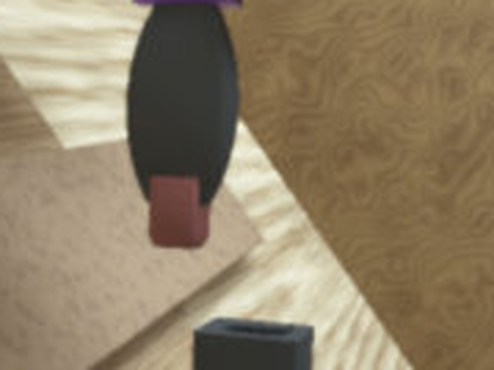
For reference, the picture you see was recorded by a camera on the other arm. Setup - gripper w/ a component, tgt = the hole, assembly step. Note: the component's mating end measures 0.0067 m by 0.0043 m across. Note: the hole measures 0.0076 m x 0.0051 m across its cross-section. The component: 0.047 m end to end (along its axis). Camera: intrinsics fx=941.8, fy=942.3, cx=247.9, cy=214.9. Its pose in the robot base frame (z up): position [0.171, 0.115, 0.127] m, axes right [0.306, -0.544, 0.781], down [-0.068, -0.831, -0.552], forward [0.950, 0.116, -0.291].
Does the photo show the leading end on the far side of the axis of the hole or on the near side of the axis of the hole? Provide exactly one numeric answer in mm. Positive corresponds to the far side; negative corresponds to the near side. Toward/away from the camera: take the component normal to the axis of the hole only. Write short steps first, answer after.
Leading end at [176, 247], hole at [255, 328]
Gap along the axis ≈ 7.6 mm
Pushed straight in, it lands at [173, 313]
Its miss has a component of 12.3 px to the far side
Scale that way ≈ 1.79 px/mm
Offset = 12.3 / 1.79 = 6.9 mm
Answer: 6.9

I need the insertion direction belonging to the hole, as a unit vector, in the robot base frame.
[0.00, -0.79, -0.61]

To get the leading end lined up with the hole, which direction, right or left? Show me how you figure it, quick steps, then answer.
Leading end at [176, 247], hole at [255, 328]
Gap along the axis ≈ 7.6 mm
Pushed straight in, it lands at [173, 313]
Its miss has a component of 82.1 px left
Scale that way ≈ 9.05 px/mm
Offset = 82.1 / 9.05 = 9.1 mm
Answer: Right

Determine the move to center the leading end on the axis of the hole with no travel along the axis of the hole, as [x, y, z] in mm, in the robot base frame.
[-3.4, -6.6, 8.6]

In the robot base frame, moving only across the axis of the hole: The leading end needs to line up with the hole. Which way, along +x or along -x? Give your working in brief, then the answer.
Move right ≈ 9.1 mm, along [0.33, -0.57, 0.75]
Move to the far side ≈ -6.8 mm, along [0.94, 0.20, -0.26]
x: 9.1 × 0.33 + -6.8 × 0.94 = -3.4 mm
Answer: -x

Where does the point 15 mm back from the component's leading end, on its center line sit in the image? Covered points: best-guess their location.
[181, 114]

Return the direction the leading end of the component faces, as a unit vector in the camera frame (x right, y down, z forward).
[-0.05, 1.00, 0.06]

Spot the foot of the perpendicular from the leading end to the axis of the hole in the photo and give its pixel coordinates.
[258, 258]
